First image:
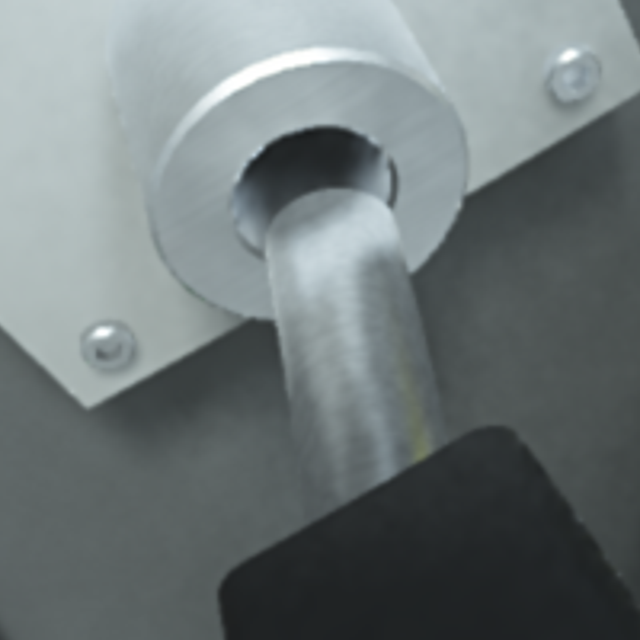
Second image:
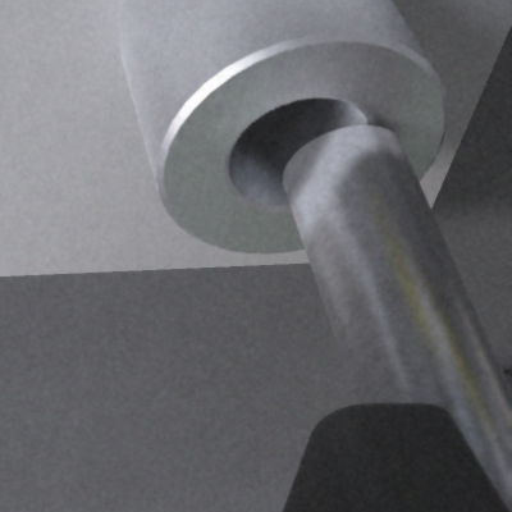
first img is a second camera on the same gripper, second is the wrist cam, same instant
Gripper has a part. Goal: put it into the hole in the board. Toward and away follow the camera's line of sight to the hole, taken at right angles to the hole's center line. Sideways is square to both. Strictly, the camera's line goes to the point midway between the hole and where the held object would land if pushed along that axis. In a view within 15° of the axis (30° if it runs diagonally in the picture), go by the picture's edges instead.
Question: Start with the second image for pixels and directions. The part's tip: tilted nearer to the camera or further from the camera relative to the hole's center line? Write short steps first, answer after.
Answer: If it were straight, the part would be seen about 46° from end-on
It's seen about 52° from end-on
Its rear end leans 52 - 46 = 6° further from the camera, so its tip points nearer to the camera
=> nearer
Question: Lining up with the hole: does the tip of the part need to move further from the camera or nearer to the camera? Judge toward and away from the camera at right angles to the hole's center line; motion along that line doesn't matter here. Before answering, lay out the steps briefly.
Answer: The second image: tip at (342, 167), hole at (300, 157)
The first image: tip at (331, 239), hole at (314, 199)
Let g be the gap along the axis, d the offset away from the second image's camera, and s the offset to the right in the second image
s ≈ 2.1 mm
In the second image it looks 1.7 mm out along the axis: 0.7 g + 0.72 d - 0.01 s = 1.7
In the first image it looks 0.1 mm across the axis (right is positive): -0.75 d + 0.66 s = 0.1
Solving: g = 0.7 mm, d = 1.7 mm
=> nearer
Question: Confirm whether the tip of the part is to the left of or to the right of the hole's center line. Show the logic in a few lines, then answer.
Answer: Tip at (342, 167), hole at (300, 157)
Gap along the axis ≈ 0.6 mm
Pushed straight in, it lands at (339, 161)
Its miss has a component of 34.2 px to the right
Scale that way ≈ 16.01 px/mm
Offset = 34.2 / 16.01 = 2.1 mm
=> right
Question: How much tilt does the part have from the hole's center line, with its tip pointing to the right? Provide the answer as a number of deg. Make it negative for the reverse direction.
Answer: +3
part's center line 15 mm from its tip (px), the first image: (372, 452)
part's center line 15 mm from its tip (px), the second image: (414, 353)
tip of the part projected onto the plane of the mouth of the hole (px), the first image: (328, 232)
